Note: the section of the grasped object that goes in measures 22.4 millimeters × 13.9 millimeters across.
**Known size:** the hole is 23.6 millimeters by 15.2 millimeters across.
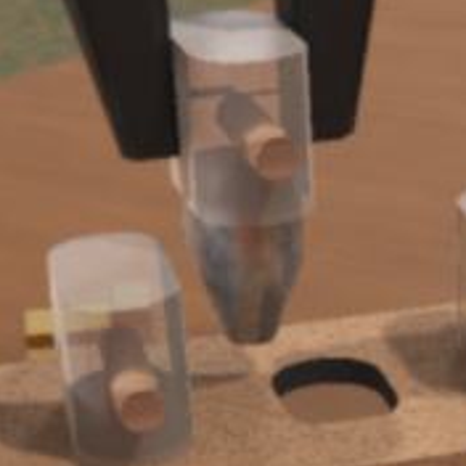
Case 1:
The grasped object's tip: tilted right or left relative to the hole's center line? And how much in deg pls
2 deg left
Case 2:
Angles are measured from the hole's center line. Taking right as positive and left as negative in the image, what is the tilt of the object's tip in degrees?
-2°
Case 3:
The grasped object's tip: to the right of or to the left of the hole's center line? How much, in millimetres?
10.9 mm left
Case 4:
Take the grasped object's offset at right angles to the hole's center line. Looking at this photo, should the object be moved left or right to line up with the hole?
It should be moved right.
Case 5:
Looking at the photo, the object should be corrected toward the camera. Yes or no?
Yes
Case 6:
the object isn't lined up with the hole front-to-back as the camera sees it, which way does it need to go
forward, toward the camera
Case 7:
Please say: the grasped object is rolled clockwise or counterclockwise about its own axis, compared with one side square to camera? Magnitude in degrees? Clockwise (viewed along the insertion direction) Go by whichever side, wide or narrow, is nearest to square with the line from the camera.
12 deg counterclockwise
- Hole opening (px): x=333, y=390
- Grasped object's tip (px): x=248, y=331
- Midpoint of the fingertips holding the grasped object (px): x=239, y=150
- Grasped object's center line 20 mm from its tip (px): x=240, y=189
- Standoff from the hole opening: 5.5 mm
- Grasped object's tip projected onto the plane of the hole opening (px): x=250, y=368
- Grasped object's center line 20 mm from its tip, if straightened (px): x=236, y=189
